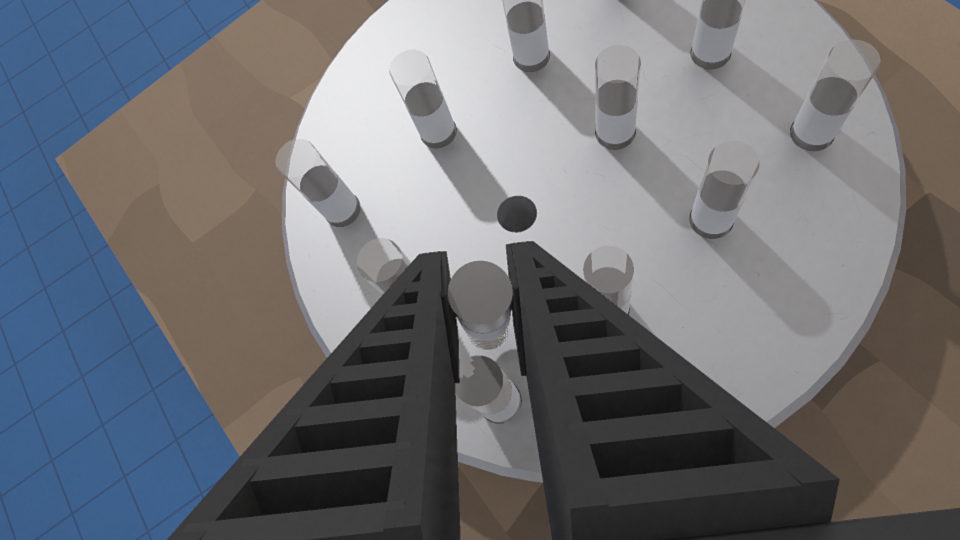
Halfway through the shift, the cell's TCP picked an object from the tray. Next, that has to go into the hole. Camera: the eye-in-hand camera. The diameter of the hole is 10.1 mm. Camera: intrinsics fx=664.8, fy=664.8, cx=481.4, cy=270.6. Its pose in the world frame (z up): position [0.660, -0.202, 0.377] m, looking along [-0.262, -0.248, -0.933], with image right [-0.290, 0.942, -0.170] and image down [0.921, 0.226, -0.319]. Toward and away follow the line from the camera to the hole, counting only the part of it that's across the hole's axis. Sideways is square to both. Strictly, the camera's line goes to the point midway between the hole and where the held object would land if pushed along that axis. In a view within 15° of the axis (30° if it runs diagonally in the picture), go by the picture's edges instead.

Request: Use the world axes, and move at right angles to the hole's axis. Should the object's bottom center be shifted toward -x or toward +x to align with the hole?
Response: -x
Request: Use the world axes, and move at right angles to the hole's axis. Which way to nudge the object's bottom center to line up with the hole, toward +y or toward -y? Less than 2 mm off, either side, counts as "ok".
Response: -y
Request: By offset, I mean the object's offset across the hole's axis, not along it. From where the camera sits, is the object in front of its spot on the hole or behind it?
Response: in front
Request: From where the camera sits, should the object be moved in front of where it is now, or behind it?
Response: behind
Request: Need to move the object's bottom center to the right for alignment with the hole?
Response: Yes
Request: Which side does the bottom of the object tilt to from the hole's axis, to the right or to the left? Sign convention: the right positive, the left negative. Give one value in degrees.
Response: -4
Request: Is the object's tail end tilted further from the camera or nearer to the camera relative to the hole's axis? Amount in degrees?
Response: 10° nearer
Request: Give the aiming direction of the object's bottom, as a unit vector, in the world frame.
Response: [-0.09, -0.17, -0.98]
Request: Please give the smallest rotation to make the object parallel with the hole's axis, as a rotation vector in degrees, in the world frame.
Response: [10, -5, 0]
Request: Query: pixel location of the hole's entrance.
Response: (516, 213)
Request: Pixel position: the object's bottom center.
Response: (487, 328)
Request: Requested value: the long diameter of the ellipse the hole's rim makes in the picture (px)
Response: 41
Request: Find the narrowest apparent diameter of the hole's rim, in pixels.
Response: 37
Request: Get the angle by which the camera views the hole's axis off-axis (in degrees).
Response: 25
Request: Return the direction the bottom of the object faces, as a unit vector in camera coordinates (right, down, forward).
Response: [0.03, 0.19, 0.98]
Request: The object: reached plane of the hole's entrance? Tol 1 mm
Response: No
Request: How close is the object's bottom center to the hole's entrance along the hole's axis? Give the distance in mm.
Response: 8.0 mm
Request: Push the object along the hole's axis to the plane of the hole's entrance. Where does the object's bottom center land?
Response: (493, 336)
